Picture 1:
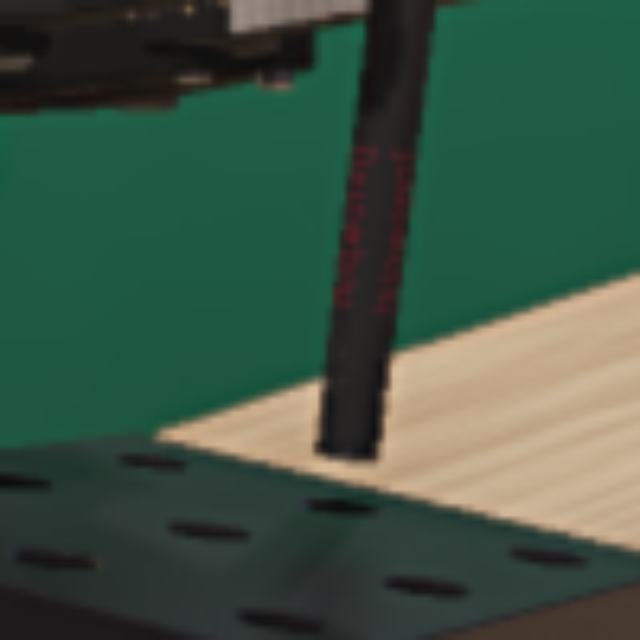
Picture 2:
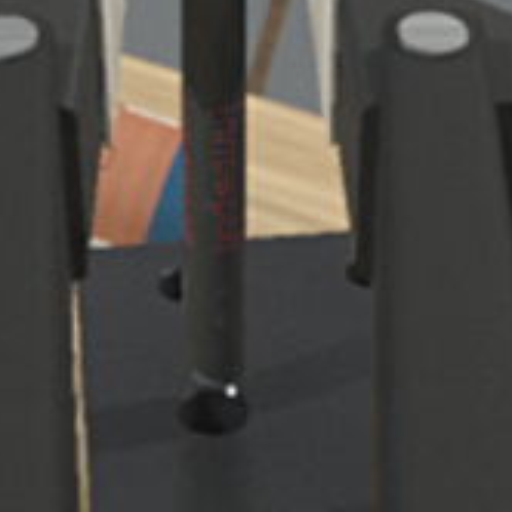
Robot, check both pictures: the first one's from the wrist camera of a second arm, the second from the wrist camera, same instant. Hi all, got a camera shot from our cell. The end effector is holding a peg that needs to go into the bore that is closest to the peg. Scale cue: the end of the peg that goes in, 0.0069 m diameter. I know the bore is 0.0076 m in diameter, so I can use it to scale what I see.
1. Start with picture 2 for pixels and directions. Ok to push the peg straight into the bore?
Yes. It's lined up and straight, so push it straight in.
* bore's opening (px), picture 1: (340, 507)
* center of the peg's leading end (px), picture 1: (346, 457)
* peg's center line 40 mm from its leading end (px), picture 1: (394, 69)
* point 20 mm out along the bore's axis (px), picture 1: (364, 316)
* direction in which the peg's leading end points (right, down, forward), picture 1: [-0.11, 0.98, 0.15]
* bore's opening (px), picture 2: (214, 409)
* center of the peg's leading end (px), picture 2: (214, 366)
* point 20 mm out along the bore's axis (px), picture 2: (213, 244)
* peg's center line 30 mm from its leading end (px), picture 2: (213, 111)
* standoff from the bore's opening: 5.3 mm
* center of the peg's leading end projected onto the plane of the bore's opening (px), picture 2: (214, 409)
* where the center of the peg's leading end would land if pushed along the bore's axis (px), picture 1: (340, 507)
